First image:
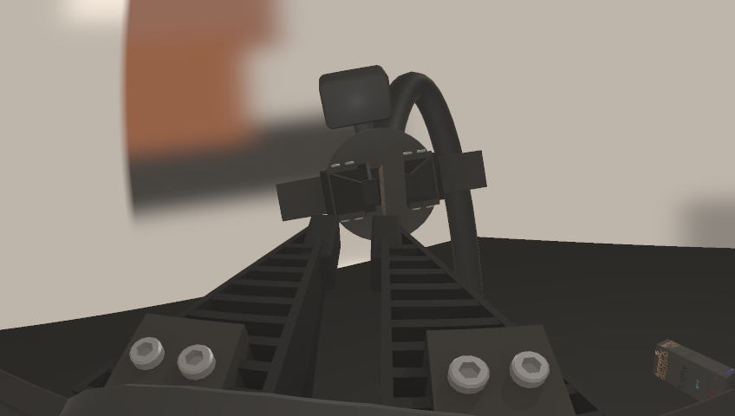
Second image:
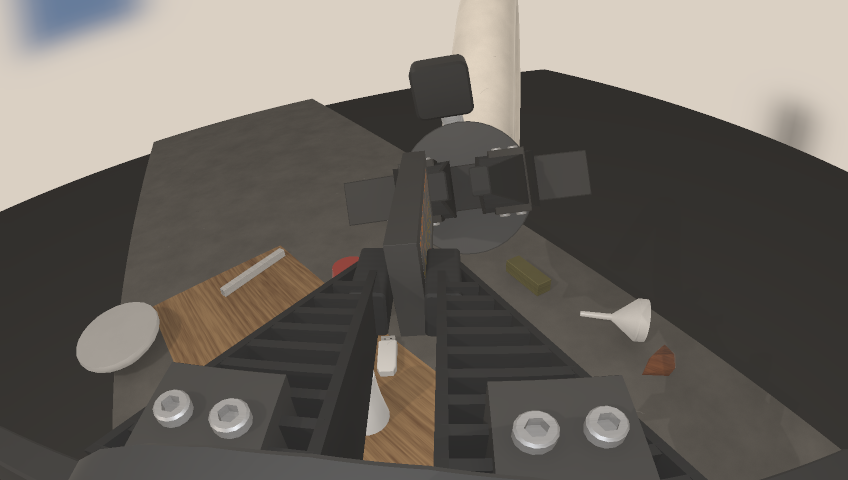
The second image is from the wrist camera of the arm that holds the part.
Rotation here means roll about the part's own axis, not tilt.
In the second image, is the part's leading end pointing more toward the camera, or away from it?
away
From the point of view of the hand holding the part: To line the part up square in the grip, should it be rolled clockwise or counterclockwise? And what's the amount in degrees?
clockwise, 6°
